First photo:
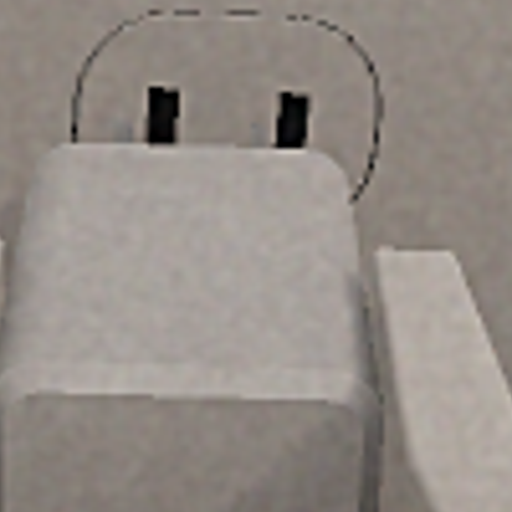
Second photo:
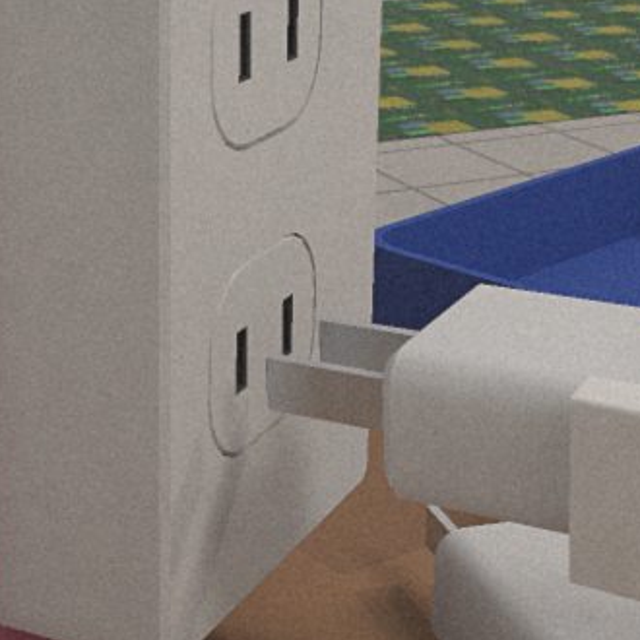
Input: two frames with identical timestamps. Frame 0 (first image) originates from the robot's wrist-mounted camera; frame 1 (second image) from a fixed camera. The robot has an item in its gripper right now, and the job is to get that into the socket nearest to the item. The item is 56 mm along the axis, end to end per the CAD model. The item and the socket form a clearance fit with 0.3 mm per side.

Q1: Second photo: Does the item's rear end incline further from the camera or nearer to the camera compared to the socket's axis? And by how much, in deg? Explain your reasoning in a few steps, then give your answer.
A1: If it were straight, the item would be seen about 68° from end-on
It's seen about 63° from end-on
Its rear end leans 68 - 63 = 5° nearer to the camera, so its tip points further from the camera
Final answer: 5 degrees nearer
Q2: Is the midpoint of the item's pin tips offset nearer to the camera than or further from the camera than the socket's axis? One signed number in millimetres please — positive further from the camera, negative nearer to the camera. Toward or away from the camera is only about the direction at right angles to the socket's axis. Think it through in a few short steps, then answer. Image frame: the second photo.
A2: The second photo: tip at [295, 361], socket at [265, 343]
The first photo: tip at [191, 151], socket at [227, 127]
Let g be the gap along the axis, d the offset away from the second photo's camera, and s the offset downward in the second photo
s ≈ 1.4 mm
In the second photo it looks 3.8 mm out along the axis: 0.92 g + 0.4 d = 3.8
In the first photo it looks -3.7 mm across the axis (right is positive): 0.8 d - 0.6 s = -3.7
Solving: g = 5.7 mm, d = -3.6 mm
Final answer: -3.6
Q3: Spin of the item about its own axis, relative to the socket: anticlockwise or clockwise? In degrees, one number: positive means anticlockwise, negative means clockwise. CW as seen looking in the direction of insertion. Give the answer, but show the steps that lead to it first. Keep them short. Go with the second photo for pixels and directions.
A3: Across its tip, its midline runs from [294, 335] to [296, 386]
Matched to the socket, that would run from [294, 335] to [295, 386]
So it's rolled about 2° anticlockwise
Final answer: +2
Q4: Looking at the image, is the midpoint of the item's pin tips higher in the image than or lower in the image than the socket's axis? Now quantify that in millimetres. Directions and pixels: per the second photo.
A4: 1.4 mm lower
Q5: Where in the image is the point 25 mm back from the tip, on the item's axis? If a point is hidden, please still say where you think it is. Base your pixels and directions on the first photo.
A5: [187, 275]
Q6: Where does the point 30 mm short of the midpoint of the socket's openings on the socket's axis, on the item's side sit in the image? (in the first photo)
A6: [254, 285]
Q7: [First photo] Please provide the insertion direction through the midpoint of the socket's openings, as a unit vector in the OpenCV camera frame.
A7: [-0.07, -0.31, 0.95]
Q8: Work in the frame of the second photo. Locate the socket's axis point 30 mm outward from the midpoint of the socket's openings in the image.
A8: [506, 387]
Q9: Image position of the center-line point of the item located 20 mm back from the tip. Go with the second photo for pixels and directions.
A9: [453, 389]
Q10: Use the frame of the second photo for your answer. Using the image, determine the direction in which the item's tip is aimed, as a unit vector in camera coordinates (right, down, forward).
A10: [-0.86, -0.11, 0.50]
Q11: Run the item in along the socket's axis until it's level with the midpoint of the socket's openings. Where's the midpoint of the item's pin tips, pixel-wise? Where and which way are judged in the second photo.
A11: [251, 352]
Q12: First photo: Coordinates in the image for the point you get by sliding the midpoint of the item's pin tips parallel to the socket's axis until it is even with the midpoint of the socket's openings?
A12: [187, 125]
